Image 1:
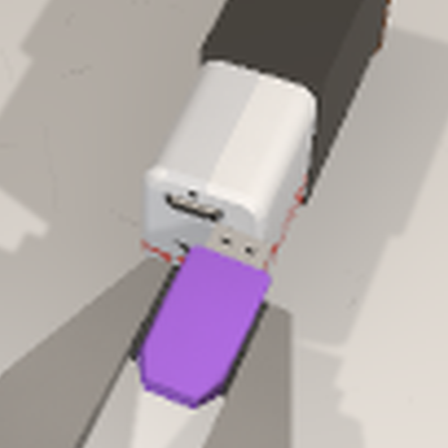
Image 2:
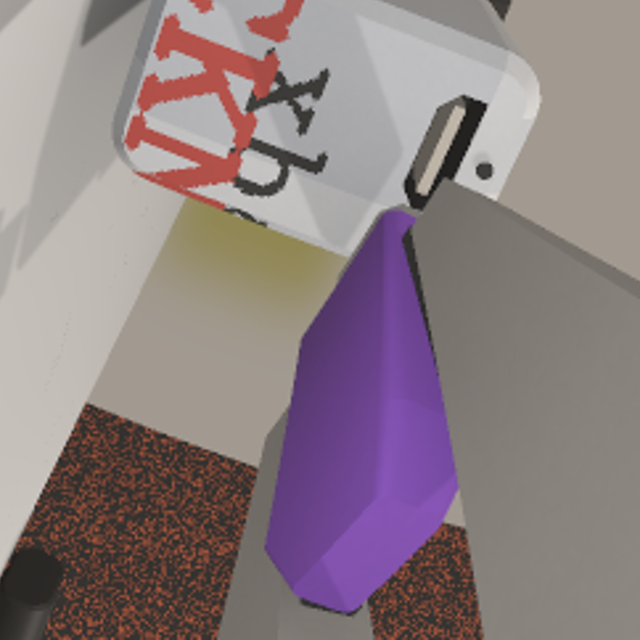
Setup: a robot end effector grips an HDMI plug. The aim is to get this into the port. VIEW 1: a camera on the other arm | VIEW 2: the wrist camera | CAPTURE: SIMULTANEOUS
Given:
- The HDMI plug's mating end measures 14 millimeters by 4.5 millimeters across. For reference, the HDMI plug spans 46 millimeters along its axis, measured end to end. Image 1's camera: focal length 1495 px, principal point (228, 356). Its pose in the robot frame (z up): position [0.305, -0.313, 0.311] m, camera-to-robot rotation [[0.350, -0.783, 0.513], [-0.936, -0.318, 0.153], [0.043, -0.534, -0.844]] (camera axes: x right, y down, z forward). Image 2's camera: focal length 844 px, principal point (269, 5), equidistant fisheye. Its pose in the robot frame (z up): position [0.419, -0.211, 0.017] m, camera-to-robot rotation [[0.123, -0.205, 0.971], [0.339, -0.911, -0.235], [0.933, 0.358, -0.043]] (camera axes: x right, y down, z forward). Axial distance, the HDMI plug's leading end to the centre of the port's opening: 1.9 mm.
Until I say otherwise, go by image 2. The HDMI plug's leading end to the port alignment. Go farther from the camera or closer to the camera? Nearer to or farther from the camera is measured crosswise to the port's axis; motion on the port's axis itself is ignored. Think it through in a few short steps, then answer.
Image 2: tip at (375, 252), port at (441, 154)
Image 1: tip at (243, 238), port at (193, 208)
Let g be the gap along the axis, d the offset away from image 2's camera, and s the offset to the right in image 2
s ≈ -8.2 mm
In image 2 it looks 9.7 mm out along the axis: 0.38 g + 0.92 d + 0.1 s = 9.7
In image 1 it looks 1.0 mm out along the axis: 0.81 g - 0.38 d - 0.44 s = 1.0
Solving: g = 1.8 mm, d = 10.7 mm
Answer: closer
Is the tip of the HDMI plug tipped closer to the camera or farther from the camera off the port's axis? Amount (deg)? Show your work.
Tip at (375, 252)
30 mm back along its center line: (370, 420)
If it were straight, that would be at (370, 420)
The difference has a component of 0.0 px closer to the camera
At about 8.93 px/mm, that's 0.0 / 8.93 = 0.0 mm
Its tail end leans asin(0.0 / 30) = 0° that way
Answer: 0°
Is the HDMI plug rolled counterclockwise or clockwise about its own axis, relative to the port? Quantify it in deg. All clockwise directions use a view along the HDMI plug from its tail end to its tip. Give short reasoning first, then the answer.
Across its tip, its midline runs from (358, 243) to (392, 260)
Matched to the port, that would run from (357, 245) to (393, 258)
So it's rolled about 7° clockwise
Answer: clockwise, 7°
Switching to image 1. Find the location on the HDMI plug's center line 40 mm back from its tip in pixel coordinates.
(179, 373)
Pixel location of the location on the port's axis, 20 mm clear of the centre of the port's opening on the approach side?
(160, 273)
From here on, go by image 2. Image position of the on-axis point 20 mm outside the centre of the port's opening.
(455, 237)
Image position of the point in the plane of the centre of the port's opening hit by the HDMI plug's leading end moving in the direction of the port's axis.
(375, 244)
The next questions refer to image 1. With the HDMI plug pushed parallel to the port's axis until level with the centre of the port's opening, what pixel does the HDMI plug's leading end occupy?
(246, 232)
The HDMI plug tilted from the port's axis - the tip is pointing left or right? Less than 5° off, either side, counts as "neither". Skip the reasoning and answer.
neither
